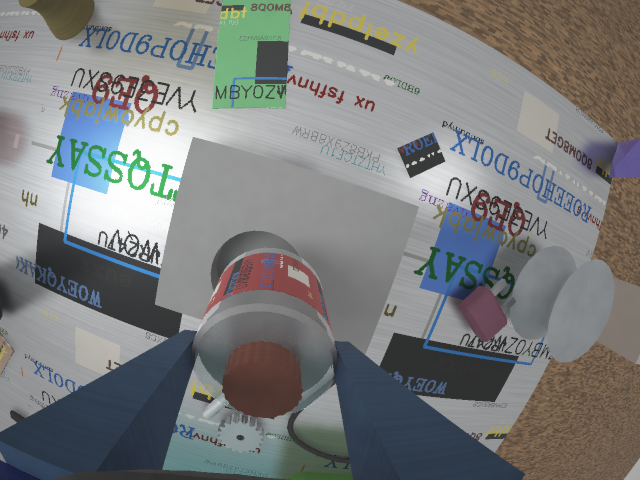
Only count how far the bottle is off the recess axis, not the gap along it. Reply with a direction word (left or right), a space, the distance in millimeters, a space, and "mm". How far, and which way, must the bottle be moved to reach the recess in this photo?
left 9.2 mm

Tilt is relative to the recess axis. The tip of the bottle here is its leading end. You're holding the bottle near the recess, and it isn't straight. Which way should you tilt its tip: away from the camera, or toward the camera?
away

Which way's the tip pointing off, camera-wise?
Toward the camera.

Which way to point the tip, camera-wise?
Away from the camera.

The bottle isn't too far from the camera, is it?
Yes, it is.

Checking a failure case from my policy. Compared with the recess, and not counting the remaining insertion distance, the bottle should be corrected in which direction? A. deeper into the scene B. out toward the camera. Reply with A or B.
B
